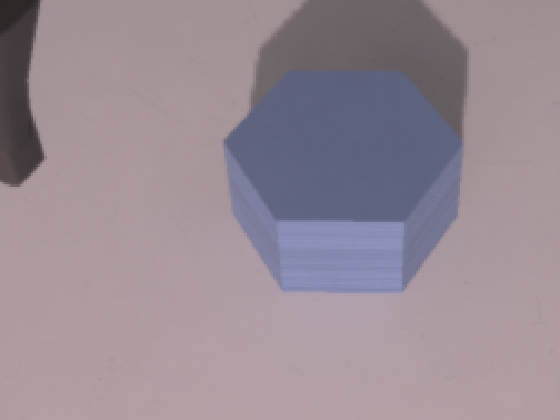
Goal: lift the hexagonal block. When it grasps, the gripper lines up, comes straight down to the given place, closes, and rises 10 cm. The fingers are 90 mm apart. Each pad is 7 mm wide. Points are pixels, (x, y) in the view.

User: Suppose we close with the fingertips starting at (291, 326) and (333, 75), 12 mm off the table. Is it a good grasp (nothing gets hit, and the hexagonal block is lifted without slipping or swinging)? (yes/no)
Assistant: yes
